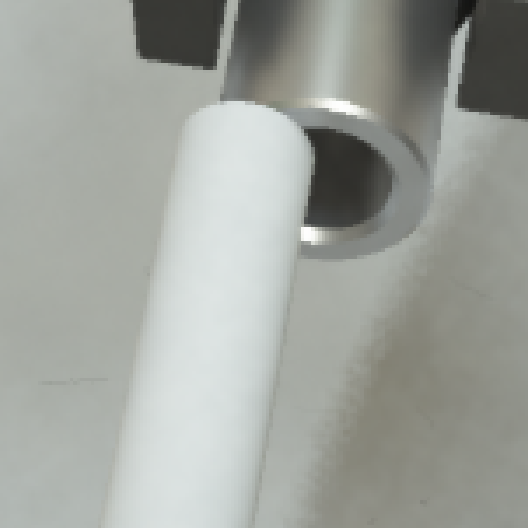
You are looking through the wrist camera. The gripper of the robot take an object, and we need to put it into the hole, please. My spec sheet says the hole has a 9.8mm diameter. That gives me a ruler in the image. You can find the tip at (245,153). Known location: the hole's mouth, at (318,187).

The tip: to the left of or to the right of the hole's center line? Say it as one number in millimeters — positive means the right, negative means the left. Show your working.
Tip at (245,153), hole at (318,187)
Gap along the axis ≈ 0.2 mm
Pushed straight in, it lands at (245,151)
Its miss has a component of 78.2 px to the left
Scale that way ≈ 14.86 px/mm
Offset = 78.2 / 14.86 = 5.3 mm
Answer: -5.3
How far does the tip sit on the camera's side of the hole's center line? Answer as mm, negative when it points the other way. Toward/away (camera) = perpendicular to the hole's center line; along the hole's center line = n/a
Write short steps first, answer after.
Tip at (245,153), hole at (318,187)
Gap along the axis ≈ 0.2 mm
Pushed straight in, it lands at (245,151)
Its miss has a component of 22.0 px nearer to the camera
Scale that way ≈ 10.46 px/mm
Offset = 22.0 / 10.46 = 2.1 mm
Answer: 2.1
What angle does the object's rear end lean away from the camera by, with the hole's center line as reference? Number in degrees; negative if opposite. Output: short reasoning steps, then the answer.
Tip at (245,153)
20 mm back along its center line: (200,394)
If it were straight, that would be at (201,396)
The difference has a component of 1.5 px nearer to the camera
At about 9.61 px/mm, that's 1.5 / 9.61 = 0.2 mm
Its rear end leans asin(0.2 / 20) = 1° that way, so its tip points further from the camera
Answer: -1
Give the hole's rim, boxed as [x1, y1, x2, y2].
[247, 134, 390, 236]
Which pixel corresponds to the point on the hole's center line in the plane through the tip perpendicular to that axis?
(318,189)
